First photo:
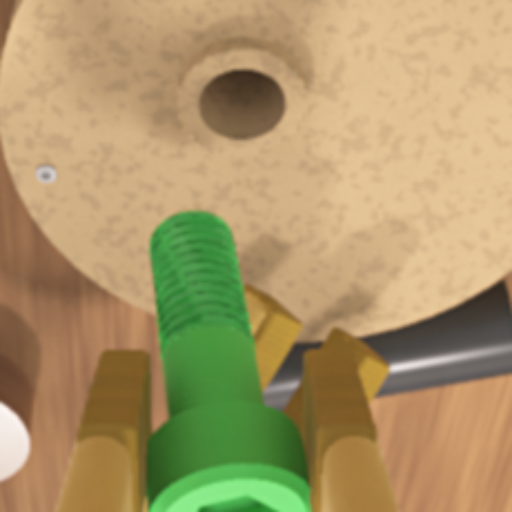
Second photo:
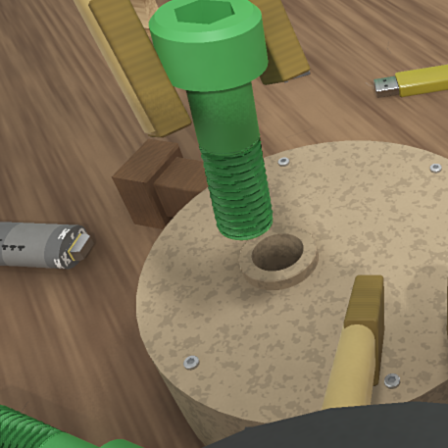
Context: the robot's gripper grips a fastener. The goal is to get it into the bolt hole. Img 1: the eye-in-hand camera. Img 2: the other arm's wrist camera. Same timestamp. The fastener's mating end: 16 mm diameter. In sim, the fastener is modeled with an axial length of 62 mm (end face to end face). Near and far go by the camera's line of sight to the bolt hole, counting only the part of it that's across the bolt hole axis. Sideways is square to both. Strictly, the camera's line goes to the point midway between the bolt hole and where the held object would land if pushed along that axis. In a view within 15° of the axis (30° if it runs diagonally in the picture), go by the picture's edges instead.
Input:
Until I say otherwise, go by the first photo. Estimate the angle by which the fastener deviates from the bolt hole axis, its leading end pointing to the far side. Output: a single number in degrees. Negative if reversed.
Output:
-0.5

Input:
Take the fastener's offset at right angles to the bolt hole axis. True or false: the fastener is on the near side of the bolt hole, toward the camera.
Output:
False

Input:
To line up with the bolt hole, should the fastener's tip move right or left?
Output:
right

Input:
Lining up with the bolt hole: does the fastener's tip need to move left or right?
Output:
right

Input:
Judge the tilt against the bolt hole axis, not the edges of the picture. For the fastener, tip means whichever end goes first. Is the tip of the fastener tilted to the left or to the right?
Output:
The tip is tilted to the left.

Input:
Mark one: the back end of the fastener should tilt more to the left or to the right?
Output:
left
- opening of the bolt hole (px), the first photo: [242, 105]
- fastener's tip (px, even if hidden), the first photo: [191, 240]
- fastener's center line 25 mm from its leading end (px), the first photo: [205, 340]
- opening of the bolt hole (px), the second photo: [277, 251]
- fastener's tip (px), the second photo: [245, 223]
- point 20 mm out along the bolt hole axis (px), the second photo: [263, 206]
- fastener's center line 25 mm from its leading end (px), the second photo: [231, 150]
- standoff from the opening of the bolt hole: 27.0 mm
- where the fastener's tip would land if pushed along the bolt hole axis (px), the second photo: [266, 286]
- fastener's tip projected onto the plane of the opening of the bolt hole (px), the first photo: [191, 150]

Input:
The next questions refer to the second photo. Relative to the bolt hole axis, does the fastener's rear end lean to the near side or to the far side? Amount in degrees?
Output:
1.3° to the far side
